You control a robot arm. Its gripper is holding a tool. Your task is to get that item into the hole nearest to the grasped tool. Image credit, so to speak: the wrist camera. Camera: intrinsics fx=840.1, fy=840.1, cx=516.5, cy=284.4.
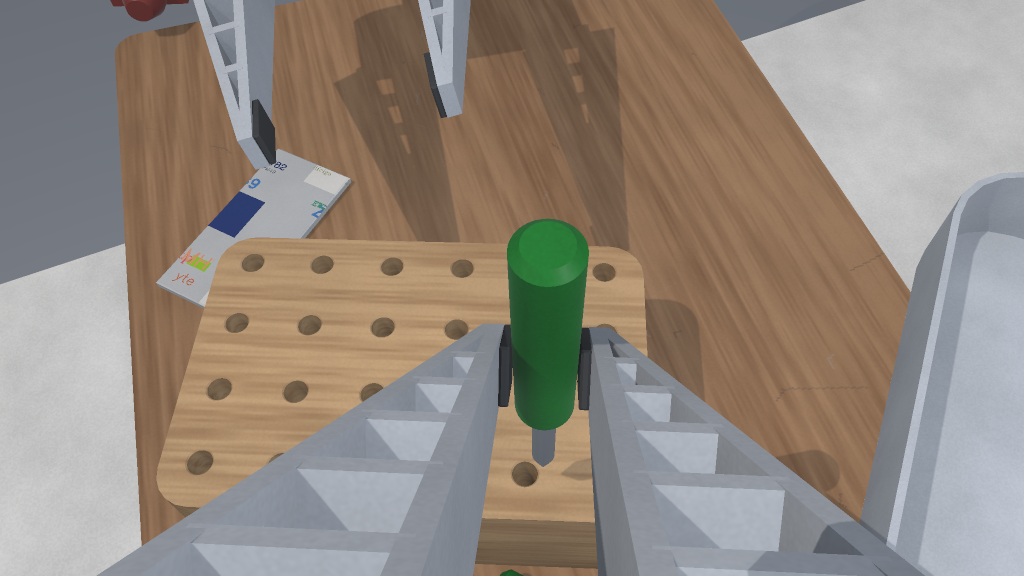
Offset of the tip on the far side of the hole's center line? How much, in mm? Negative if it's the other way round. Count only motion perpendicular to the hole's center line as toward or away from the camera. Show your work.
Tip at [543, 465], hole at [524, 473]
Gap along the axis ≈ 9.9 mm
Pushed straight in, it lands at [542, 478]
Its miss has a component of 5.3 px towards the camera
Scale that way ≈ 3.48 px/mm
Offset = 5.3 / 3.48 = 1.5 mm
So: -1.5

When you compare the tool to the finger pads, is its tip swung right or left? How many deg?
0 deg

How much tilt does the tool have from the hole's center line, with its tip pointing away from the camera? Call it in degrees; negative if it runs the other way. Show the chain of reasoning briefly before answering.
Tip at [543, 465]
50 mm back along its center line: [544, 385]
If it were straight, that would be at [545, 378]
The difference has a component of 6.9 px towards the camera
At about 4.16 px/mm, that's 6.9 / 4.16 = 1.7 mm
Its tail end leans asin(1.7 / 50) = 2° that way, so its tip points away from the camera
So: 2

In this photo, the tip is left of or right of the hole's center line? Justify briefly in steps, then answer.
Tip at [543, 465], hole at [524, 473]
Gap along the axis ≈ 9.9 mm
Pushed straight in, it lands at [542, 478]
Its miss has a component of 17.8 px right
Scale that way ≈ 3.63 px/mm
Offset = 17.8 / 3.63 = 4.9 mm
So: right
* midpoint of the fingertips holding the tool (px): [545, 353]
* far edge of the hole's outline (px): [525, 461]
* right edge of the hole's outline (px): [537, 473]
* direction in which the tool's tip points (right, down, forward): [0.02, 0.53, 0.85]
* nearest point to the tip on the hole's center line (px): [524, 459]
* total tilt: 2 deg
